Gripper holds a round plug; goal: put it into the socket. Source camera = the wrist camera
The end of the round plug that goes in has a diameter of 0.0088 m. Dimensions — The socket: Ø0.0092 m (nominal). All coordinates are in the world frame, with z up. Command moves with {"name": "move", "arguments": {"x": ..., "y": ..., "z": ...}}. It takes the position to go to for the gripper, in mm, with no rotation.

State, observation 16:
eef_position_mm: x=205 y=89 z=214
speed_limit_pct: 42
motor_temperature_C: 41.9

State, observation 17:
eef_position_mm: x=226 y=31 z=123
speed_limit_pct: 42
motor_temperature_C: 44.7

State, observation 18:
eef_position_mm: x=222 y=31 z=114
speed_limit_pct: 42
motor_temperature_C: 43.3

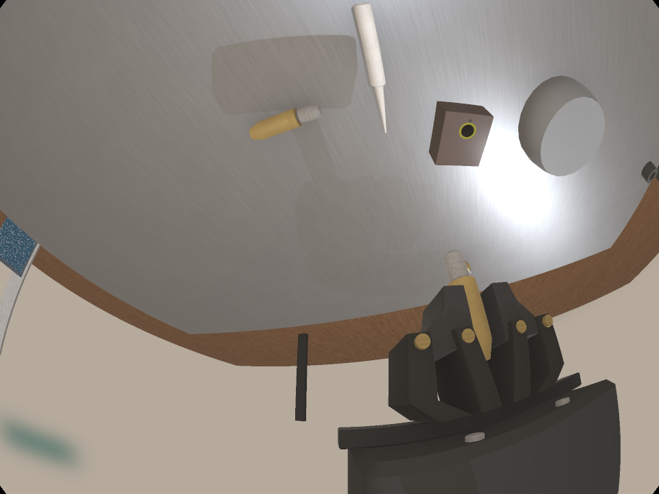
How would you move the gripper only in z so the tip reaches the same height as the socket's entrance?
{"name": "move", "arguments": {"x": 222, "y": 31, "z": 36}}
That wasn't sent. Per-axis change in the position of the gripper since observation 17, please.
x=-4 y=0 z=-9
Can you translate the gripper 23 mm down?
{"name": "move", "arguments": {"x": 222, "y": 31, "z": 91}}
